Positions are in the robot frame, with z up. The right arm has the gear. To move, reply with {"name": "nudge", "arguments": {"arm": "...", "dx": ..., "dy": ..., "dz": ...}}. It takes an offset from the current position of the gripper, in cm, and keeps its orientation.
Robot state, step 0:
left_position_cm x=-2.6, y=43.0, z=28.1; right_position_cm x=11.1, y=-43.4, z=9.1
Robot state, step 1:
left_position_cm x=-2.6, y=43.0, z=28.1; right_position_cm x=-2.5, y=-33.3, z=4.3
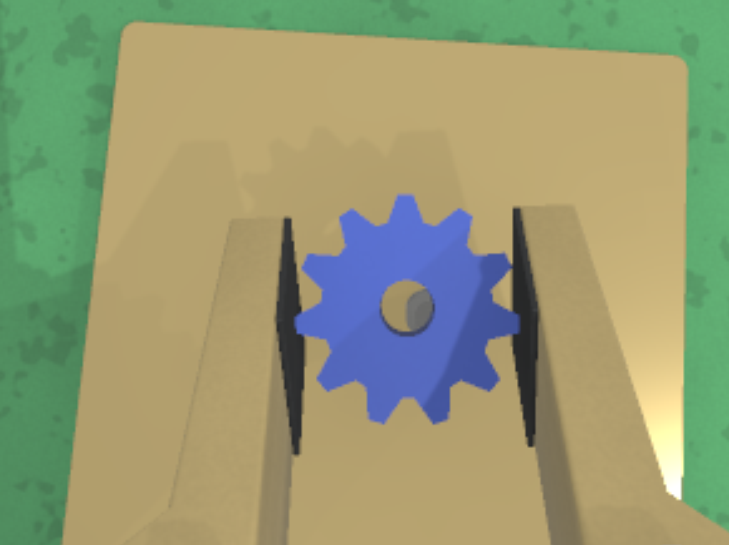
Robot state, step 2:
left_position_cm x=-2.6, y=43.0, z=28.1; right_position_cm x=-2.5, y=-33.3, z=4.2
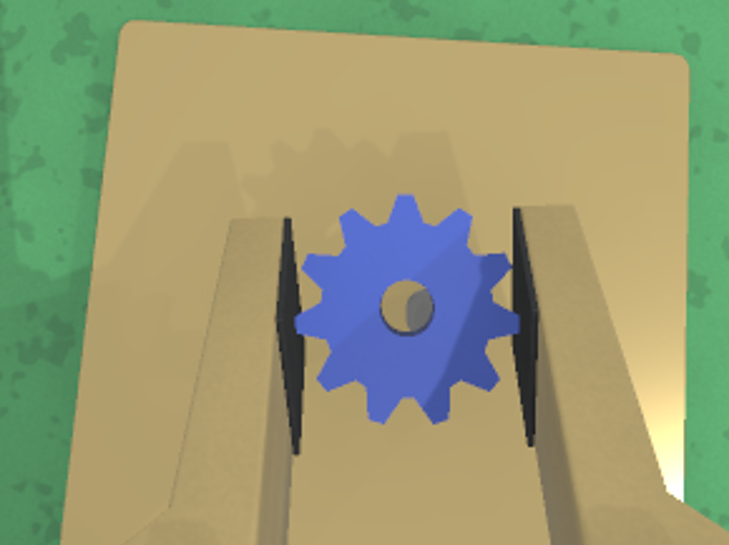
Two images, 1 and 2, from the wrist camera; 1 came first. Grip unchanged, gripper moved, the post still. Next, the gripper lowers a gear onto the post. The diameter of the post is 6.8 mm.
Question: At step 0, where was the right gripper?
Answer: x=11.1, y=-43.4, z=9.1

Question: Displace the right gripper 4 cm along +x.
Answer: {"name": "nudge", "arguments": {"arm": "right", "dx": 4.0, "dy": 0.0, "dz": 0.0}}
